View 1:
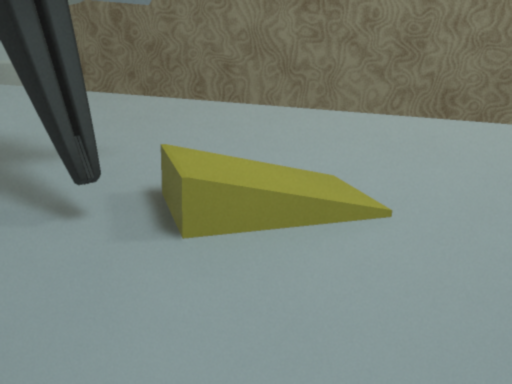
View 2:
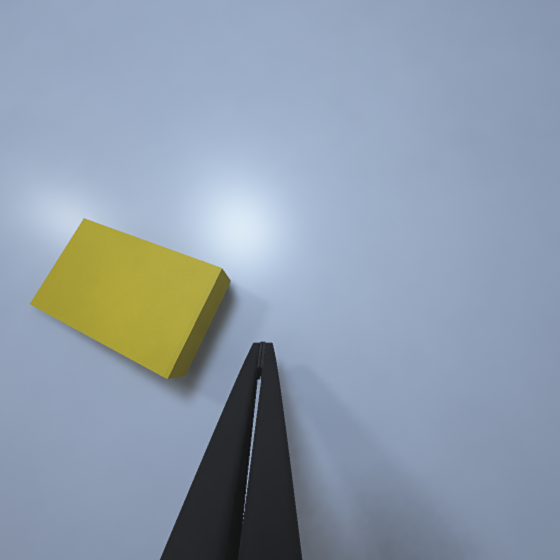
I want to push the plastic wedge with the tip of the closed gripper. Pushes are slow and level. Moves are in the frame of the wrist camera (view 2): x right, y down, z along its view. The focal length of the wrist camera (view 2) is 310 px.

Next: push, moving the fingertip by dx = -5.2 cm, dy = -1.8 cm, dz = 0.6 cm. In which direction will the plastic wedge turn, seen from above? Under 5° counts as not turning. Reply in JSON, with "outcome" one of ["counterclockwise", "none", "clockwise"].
{"outcome": "none"}

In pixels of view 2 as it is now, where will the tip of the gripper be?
(147, 303)

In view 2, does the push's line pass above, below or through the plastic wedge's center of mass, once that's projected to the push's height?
Through it

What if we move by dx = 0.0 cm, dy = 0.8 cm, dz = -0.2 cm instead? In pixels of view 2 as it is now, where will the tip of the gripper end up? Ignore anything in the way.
(263, 367)

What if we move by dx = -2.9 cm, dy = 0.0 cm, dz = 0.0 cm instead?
(194, 347)

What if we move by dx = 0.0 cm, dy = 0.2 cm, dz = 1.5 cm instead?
(264, 344)

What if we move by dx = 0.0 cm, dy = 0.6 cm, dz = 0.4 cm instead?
(263, 357)

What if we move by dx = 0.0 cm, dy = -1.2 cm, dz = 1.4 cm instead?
(264, 315)
